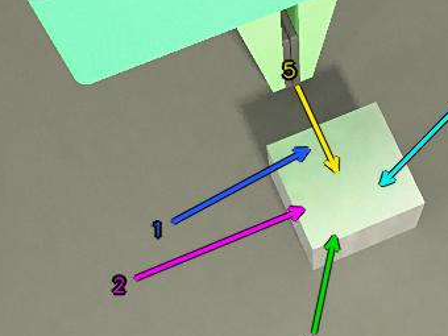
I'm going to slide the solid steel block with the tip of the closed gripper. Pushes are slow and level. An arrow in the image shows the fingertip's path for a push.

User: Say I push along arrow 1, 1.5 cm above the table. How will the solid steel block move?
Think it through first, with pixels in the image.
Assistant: The push goes from (173, 221) to (306, 149).
In the image, it goes mostly right.
The center of mass is at (343, 188). Projected to the push's height, it's at (344, 183).
The push's line passes above the center of mass.
Pushing right, above the center of mass, turns it clockwise.
Answer: It slides, and turns clockwise by about 30° (seen from above).
